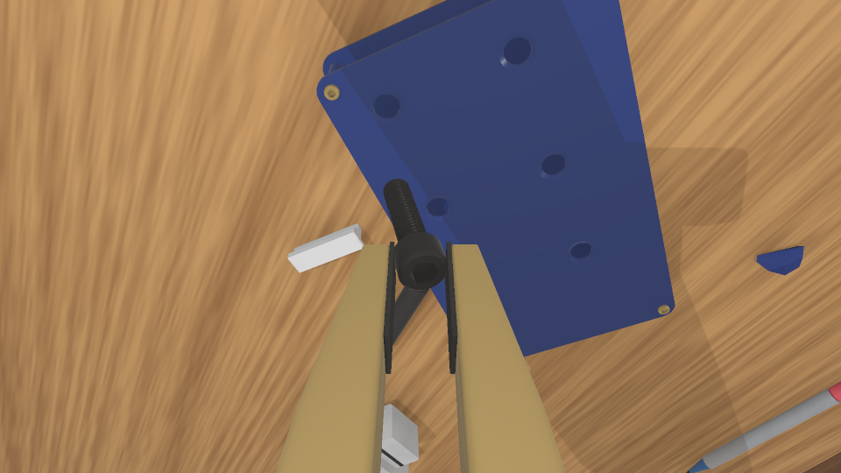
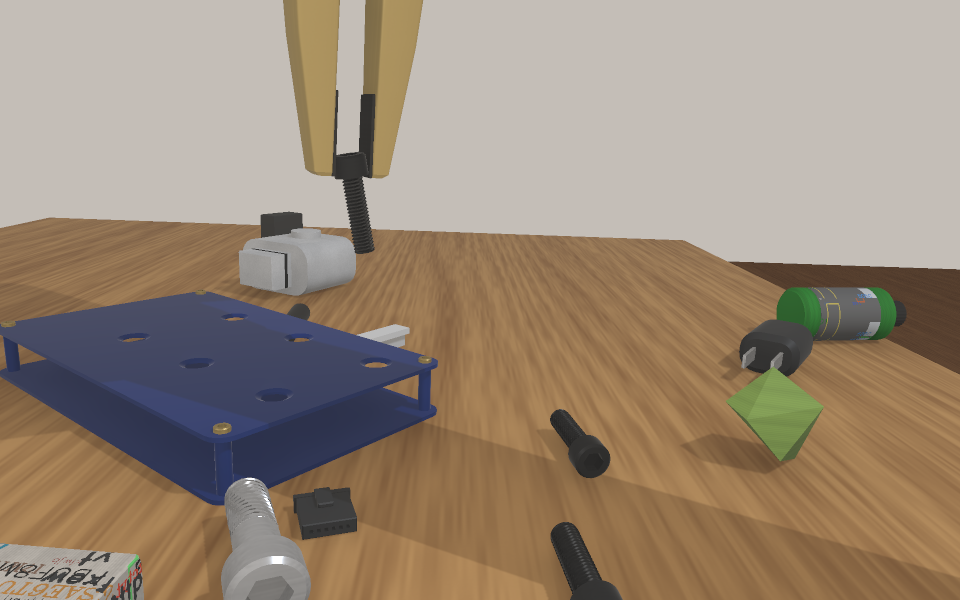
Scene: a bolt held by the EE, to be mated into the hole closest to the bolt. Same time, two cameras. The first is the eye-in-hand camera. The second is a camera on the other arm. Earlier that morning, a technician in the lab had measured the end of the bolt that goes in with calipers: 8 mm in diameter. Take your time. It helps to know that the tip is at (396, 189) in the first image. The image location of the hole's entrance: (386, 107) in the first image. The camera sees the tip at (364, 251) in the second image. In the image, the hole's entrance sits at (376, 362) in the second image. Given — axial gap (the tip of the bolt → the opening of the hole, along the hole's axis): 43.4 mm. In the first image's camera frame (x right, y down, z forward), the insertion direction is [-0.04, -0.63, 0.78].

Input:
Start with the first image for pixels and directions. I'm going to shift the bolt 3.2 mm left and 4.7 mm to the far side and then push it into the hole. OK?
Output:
Not yet. That move goes the wrong way. Tilt the bolt's back end 10 deg left, pivoting on its tip. Shift the bolt 3.2 mm left and 4.7 mm to the near side. Then slide it straight in.
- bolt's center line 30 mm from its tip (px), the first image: (418, 255)
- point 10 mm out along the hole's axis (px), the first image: (386, 121)
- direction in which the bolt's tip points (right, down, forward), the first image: [-0.22, -0.60, 0.77]
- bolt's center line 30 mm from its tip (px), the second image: (351, 172)
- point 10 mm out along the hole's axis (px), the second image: (376, 337)
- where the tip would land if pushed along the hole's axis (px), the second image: (364, 359)
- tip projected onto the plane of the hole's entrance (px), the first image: (395, 120)
